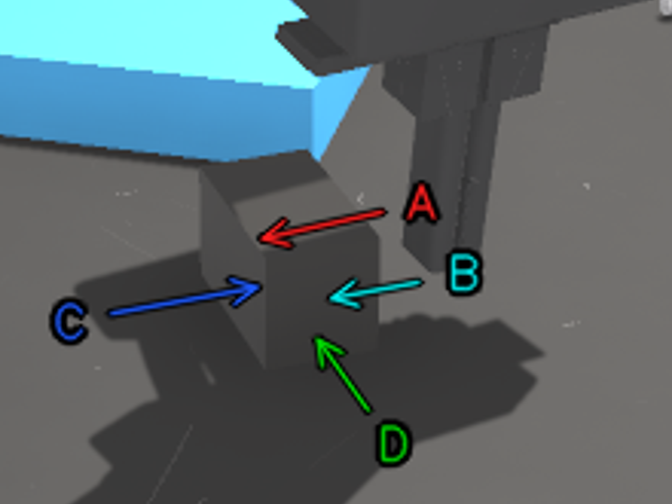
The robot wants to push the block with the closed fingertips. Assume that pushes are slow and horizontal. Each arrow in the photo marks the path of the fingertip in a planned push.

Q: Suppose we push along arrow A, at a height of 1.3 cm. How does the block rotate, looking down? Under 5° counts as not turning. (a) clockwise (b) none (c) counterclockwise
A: c
